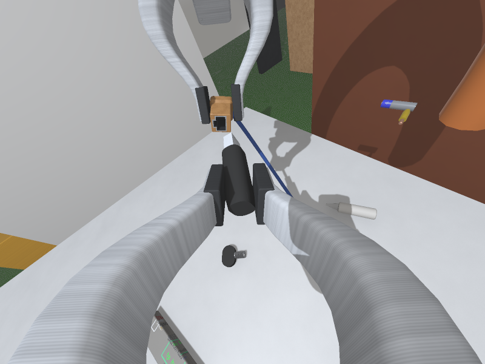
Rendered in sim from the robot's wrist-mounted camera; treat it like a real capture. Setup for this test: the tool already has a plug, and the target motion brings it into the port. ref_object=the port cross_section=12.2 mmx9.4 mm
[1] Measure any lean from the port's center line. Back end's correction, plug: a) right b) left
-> b
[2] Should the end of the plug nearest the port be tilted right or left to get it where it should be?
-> right
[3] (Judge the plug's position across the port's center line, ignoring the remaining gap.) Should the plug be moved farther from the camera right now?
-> Yes
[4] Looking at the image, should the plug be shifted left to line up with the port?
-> Yes
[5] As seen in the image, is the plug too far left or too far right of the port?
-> Too far right
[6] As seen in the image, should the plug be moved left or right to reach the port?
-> Left
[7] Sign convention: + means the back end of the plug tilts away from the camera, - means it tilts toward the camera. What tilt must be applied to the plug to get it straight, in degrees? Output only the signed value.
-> +5
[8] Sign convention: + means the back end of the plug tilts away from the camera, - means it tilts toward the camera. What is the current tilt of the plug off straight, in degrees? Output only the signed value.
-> -5
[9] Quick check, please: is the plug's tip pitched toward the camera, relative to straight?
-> No
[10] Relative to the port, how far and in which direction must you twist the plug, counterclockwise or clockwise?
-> Twist it 32° clockwise.
